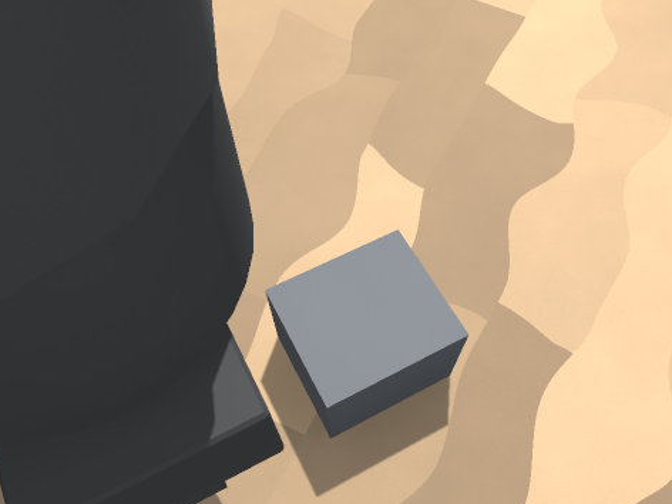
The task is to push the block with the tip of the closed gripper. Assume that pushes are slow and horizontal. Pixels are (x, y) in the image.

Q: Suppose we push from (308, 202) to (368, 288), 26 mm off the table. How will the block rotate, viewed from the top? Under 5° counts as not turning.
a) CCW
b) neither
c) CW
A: c
